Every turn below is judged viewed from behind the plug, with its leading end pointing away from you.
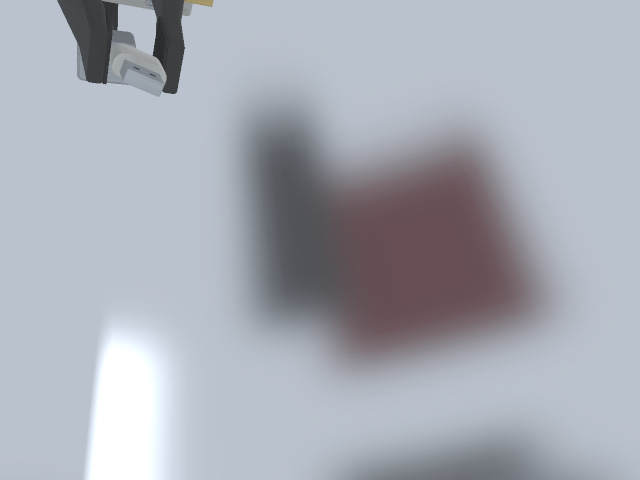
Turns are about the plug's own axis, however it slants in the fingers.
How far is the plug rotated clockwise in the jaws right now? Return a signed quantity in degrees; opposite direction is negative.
-15

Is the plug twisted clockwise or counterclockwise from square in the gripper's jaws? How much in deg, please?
counterclockwise, 15°
